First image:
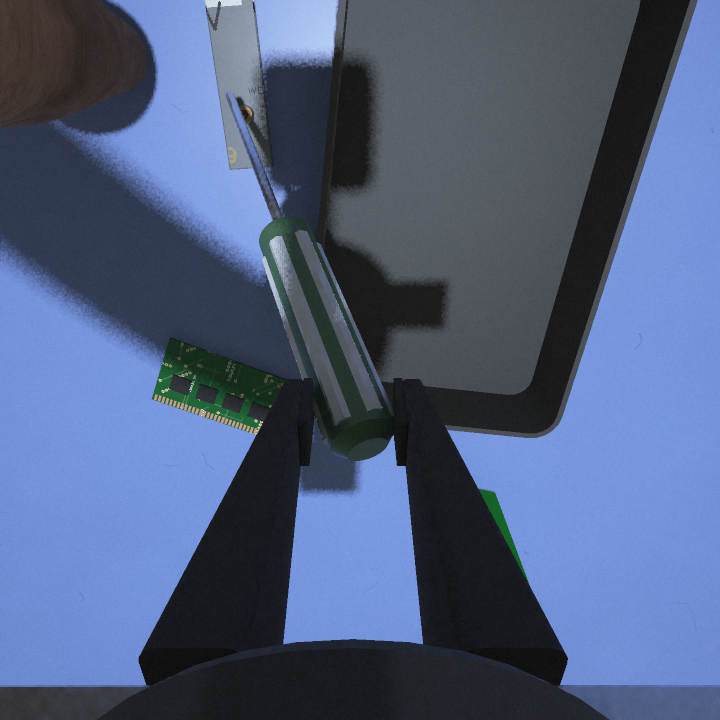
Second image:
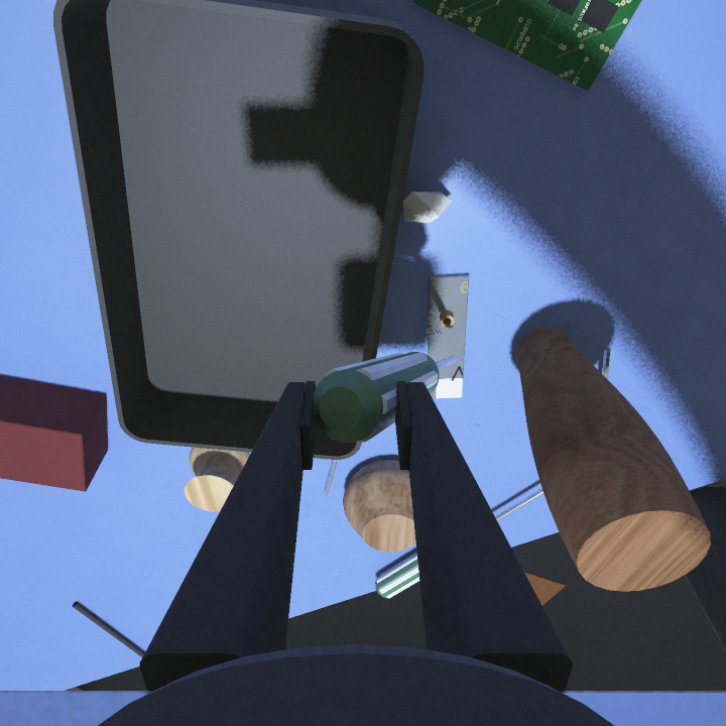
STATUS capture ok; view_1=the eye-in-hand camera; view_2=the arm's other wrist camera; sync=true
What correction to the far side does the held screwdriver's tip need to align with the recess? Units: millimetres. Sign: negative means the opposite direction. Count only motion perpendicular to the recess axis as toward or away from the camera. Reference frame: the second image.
-7
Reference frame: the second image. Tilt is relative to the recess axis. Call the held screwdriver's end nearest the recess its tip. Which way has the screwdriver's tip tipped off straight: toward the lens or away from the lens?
Away from the lens, by 33.3°.
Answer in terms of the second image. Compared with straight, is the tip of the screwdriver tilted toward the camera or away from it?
The tip is tilted 33.3° away from the camera.
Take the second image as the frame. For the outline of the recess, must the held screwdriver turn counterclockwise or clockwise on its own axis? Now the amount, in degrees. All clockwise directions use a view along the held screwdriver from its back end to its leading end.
Unclear from this view: probably between 11.0 degrees clockwise and 18.0 degrees counterclockwise. A closer look or another angle would help.
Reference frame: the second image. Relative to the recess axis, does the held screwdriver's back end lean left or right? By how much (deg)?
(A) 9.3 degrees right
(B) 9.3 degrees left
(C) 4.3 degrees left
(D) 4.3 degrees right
B
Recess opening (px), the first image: (244, 114)
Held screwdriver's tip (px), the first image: (229, 95)
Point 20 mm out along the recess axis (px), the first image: (234, 115)
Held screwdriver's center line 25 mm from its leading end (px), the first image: (244, 132)
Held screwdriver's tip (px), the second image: (453, 358)
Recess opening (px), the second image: (447, 321)
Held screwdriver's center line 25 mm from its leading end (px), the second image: (444, 362)
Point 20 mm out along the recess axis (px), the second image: (453, 343)
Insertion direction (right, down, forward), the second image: [0.00, -0.58, 0.82]
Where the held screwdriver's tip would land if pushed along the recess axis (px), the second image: (447, 333)
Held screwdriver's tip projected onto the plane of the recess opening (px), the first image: (240, 95)
